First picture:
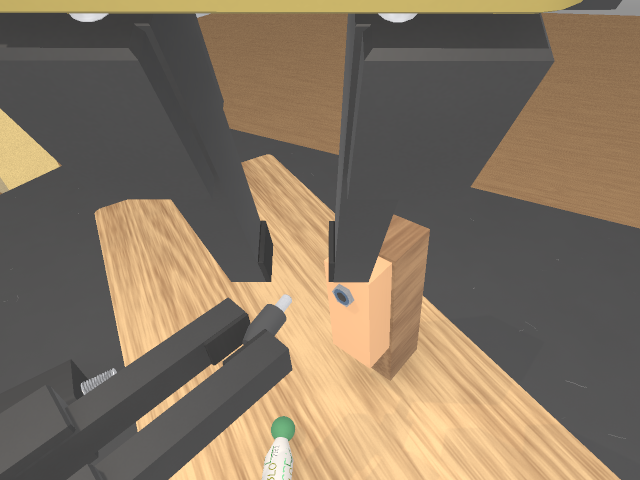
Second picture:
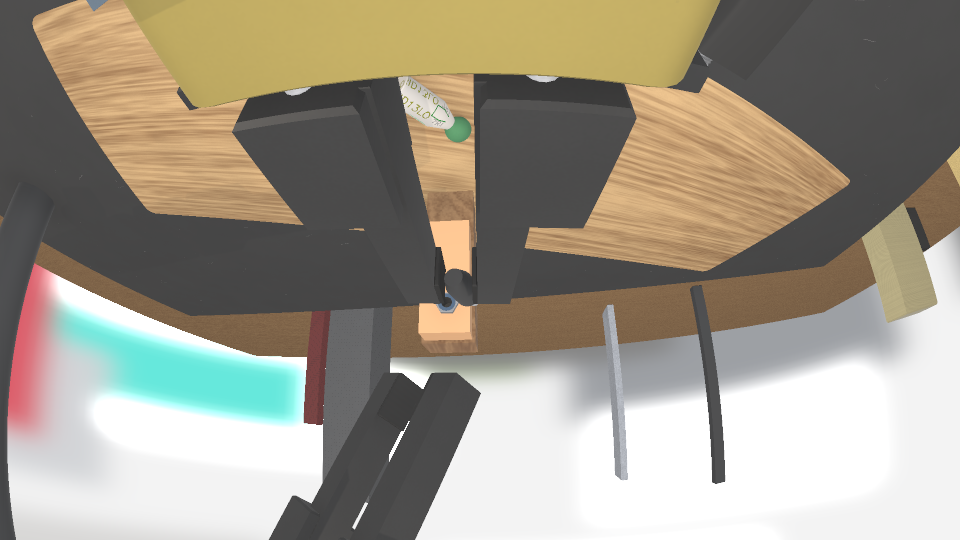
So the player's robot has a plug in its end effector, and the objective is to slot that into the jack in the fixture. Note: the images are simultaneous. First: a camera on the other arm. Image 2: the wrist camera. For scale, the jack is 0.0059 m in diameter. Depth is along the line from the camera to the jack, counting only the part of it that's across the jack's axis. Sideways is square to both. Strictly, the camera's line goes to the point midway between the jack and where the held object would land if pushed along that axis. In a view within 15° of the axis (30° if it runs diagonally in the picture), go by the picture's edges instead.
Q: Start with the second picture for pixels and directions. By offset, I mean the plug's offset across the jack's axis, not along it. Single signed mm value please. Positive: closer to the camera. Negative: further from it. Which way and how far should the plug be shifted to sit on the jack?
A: -10.6
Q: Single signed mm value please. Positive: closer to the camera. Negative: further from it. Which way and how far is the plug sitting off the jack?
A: 10.6
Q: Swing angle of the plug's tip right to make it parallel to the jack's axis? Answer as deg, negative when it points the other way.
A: -13
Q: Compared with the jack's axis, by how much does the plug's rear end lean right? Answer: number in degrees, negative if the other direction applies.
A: -13
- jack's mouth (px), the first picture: (341, 297)
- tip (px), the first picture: (288, 297)
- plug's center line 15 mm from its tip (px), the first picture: (270, 319)
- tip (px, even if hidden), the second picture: (475, 300)
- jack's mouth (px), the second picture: (446, 302)
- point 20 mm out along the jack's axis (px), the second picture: (441, 289)
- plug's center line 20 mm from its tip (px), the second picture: (462, 287)
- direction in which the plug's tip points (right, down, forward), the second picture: [0.27, 0.37, 0.89]
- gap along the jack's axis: 2.05 cm
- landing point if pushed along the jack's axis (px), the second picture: (477, 312)
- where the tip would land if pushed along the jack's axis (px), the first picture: (316, 274)
